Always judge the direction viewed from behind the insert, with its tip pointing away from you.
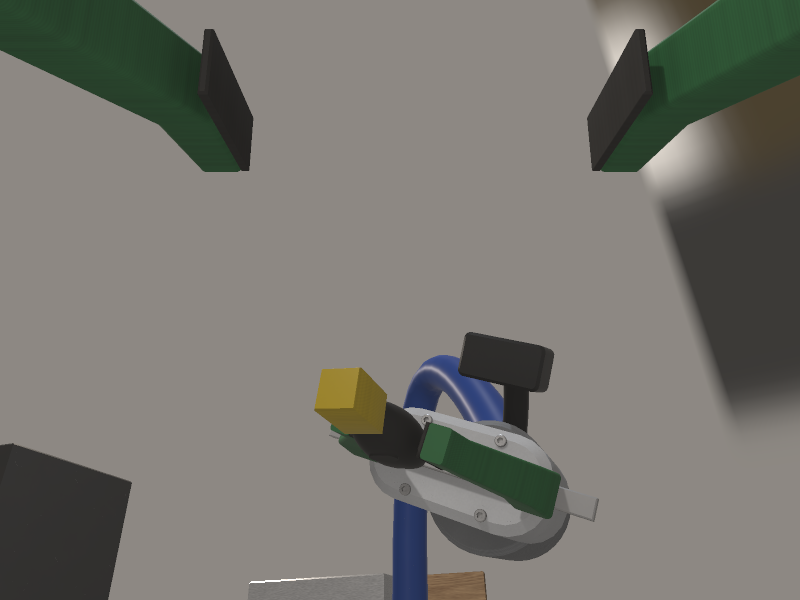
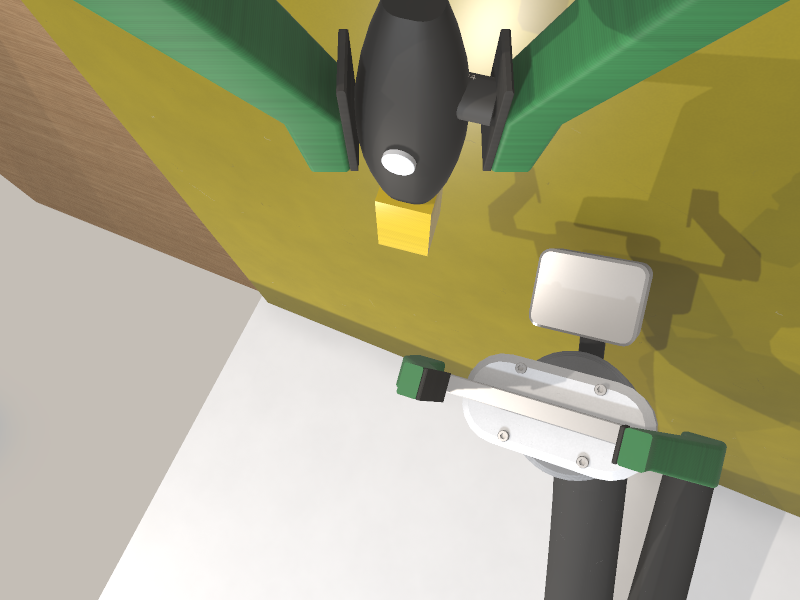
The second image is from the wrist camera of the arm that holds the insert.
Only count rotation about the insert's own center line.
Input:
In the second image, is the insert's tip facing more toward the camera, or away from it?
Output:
away

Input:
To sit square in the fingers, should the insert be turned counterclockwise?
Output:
yes
